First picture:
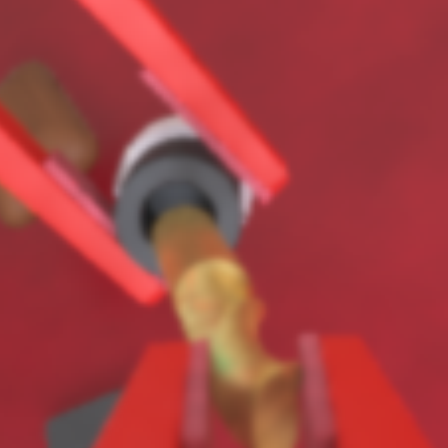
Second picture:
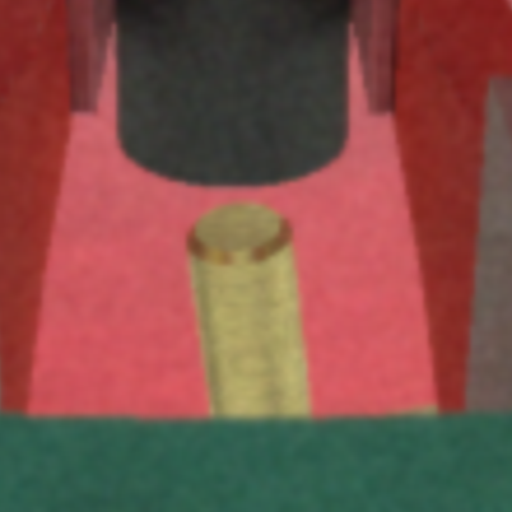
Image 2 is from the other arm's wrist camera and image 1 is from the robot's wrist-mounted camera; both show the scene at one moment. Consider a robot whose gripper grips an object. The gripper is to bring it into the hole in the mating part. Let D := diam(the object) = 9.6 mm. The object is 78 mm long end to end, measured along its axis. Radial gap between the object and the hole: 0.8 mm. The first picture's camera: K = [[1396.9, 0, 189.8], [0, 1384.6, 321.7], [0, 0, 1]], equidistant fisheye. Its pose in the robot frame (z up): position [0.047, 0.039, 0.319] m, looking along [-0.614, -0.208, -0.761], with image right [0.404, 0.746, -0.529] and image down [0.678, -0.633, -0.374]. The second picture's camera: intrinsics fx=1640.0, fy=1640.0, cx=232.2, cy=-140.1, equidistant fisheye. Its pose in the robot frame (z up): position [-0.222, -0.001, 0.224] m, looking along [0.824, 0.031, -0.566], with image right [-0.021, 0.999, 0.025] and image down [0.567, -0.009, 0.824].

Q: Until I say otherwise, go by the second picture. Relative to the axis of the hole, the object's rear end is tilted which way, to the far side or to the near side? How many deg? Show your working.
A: Leading end at (237, 226)
10 mm back along its center line: (248, 315)
If it were straight, that would be at (237, 321)
The difference has a component of 5.7 px to the far side
At about 5.63 px/mm, that's 5.7 / 5.63 = 1.0 mm
Its rear end leans asin(1.0 / 10) = 6° that way, so its leading end points to the near side
Answer: 6° to the far side
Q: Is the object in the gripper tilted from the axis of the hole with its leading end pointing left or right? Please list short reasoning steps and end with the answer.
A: Leading end at (237, 226)
10 mm back along its center line: (248, 315)
If it were straight, that would be at (237, 321)
The difference has a component of 11.3 px right
At about 10.96 px/mm, that's 11.3 / 10.96 = 1.0 mm
Its rear end leans asin(1.0 / 10) = 6° that way, so its leading end points left
Answer: Left
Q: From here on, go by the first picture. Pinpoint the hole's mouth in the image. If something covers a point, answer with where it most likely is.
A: (177, 219)
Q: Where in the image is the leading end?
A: (184, 237)
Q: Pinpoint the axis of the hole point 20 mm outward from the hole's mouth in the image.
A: (172, 248)
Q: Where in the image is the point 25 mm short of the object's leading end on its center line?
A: (205, 279)
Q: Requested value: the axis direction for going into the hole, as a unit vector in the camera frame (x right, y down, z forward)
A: [0.03, -0.28, 0.96]
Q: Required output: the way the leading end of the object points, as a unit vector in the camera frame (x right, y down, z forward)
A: [-0.11, -0.28, 0.95]
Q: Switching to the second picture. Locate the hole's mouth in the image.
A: (232, 139)
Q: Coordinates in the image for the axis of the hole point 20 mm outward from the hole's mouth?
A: (232, 337)
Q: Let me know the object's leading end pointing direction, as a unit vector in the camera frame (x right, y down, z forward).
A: [-0.10, -0.93, -0.36]
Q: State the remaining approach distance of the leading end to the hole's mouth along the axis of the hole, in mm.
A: 9.2 mm
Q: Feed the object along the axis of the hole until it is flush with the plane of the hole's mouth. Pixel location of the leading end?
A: (237, 132)
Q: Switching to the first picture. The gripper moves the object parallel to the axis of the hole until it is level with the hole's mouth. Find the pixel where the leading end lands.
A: (186, 224)
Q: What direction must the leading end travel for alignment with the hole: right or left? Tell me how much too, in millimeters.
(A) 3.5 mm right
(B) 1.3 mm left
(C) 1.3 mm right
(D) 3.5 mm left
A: B
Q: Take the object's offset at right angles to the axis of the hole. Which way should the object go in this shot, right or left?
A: It should go left.
